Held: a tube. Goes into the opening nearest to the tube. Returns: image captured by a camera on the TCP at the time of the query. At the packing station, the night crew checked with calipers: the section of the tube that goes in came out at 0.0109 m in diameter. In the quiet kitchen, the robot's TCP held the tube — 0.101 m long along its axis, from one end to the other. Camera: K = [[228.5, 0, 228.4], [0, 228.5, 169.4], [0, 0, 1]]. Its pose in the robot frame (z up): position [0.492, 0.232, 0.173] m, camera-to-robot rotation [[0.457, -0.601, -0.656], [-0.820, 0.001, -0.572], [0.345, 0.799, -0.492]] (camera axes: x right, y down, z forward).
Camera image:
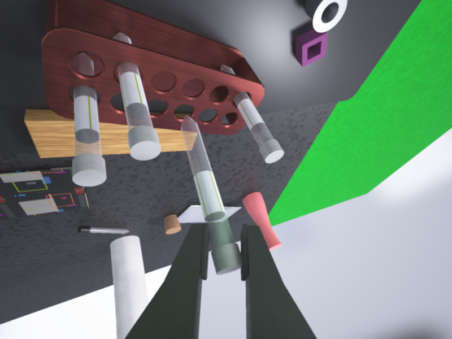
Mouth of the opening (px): (184, 112)
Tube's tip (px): (186, 116)
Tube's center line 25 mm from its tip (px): (194, 143)
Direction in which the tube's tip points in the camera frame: [-0.29, -0.79, 0.53]
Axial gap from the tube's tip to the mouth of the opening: 9.9 mm
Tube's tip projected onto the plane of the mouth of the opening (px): (182, 107)
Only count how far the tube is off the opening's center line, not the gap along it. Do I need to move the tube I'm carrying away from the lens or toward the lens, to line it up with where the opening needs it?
I need to move it away from the lens.
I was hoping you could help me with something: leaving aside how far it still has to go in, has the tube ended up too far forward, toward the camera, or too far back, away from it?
forward
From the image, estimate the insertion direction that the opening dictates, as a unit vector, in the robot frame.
[0.00, 0.00, -1.00]
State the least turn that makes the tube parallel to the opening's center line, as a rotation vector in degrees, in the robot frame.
[4, 0, 0]
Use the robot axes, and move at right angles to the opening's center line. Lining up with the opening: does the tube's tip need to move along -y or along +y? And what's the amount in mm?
2.8 mm -y
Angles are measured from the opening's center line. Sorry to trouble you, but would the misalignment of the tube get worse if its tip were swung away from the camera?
Yes
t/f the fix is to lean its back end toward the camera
false
